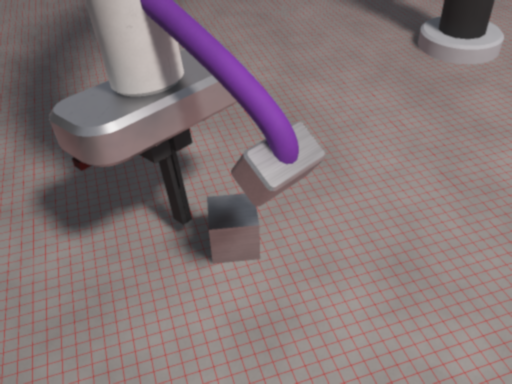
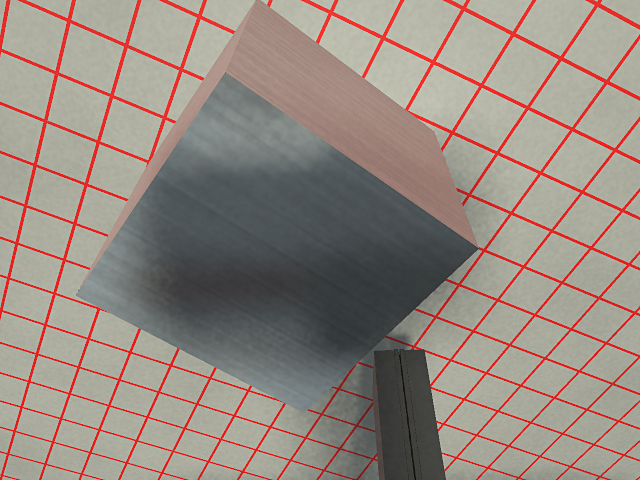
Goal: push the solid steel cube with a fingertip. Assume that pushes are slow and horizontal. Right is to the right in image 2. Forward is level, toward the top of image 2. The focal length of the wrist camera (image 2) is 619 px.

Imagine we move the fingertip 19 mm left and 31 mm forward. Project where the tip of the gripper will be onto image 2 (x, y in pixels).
[272, 206]

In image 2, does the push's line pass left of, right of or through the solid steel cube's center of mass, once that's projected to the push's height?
Left of it

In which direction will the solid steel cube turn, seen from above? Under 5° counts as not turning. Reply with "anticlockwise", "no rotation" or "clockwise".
clockwise
